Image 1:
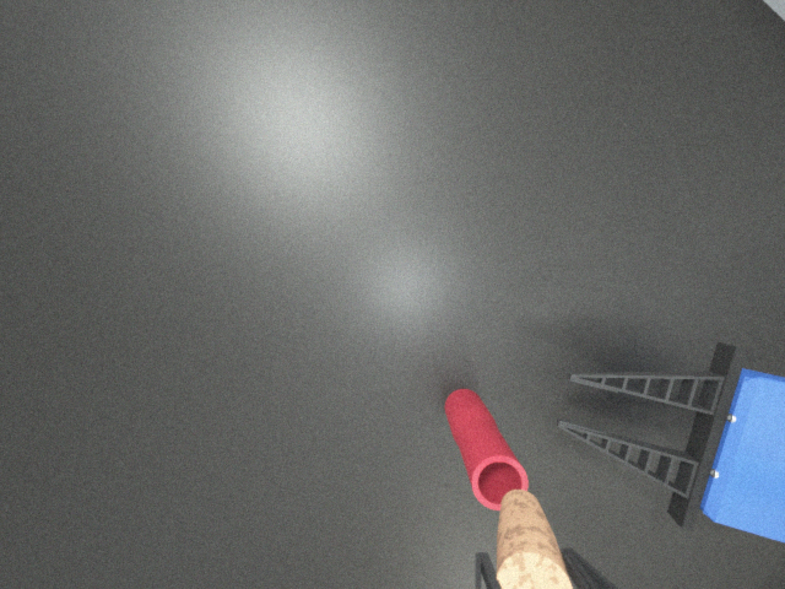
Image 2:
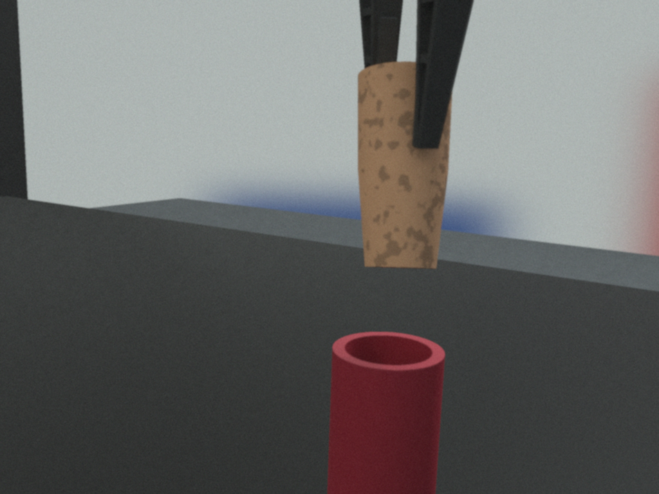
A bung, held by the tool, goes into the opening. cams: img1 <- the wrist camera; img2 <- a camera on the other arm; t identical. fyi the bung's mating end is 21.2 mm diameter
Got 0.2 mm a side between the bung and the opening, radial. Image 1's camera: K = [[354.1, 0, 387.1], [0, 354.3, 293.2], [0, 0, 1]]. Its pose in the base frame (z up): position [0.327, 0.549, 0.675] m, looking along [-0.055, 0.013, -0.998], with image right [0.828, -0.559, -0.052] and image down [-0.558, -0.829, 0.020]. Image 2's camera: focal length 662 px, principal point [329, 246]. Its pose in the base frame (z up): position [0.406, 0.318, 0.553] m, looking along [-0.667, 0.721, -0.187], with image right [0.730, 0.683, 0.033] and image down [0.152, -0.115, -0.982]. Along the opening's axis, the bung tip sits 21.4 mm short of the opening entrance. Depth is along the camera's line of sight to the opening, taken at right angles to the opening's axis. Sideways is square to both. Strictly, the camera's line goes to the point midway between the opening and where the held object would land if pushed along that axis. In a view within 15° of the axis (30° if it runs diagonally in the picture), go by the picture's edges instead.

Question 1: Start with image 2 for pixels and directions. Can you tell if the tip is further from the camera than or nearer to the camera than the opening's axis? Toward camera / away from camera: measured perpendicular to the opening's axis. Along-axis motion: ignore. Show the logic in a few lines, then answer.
Image 2: tip at [400, 267], opening at [388, 349]
Image 1: tip at [521, 509], opening at [499, 483]
Let g be the gap along the axis, d the offset away from image 2's camera, and s the offset to the right in image 2
s ≈ 1.8 mm
In image 2 it looks 19.1 mm out along the axis: 0.94 g + 0.33 d = 19.1
In image 1 it looks 11.9 mm out along the axis: 0.52 g - 0.6 d - 0.61 s = 11.9
Solving: g = 21.4 mm, d = -3.1 mm
So: nearer
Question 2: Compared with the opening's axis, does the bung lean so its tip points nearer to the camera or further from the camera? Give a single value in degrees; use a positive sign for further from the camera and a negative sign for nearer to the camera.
-13
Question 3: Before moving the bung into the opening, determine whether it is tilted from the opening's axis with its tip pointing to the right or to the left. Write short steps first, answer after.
Tip at [400, 267]
30 mm back along its center line: [403, 141]
If it were straight, that would be at [407, 138]
The difference has a component of 3.5 px to the left
At about 4.34 px/mm, that's 3.5 / 4.34 = 0.8 mm
Its rear end leans asin(0.8 / 30) = 2° that way, so its tip points to the right
So: right
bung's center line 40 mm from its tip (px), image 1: [532, 577]
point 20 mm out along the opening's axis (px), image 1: [511, 508]
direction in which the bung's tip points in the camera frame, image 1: [0.27, 0.03, 0.96]
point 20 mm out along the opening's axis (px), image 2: [392, 270]
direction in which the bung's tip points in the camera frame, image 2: [-0.03, 1.00, -0.04]
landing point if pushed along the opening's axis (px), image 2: [395, 354]
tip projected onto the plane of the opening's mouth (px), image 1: [507, 482]
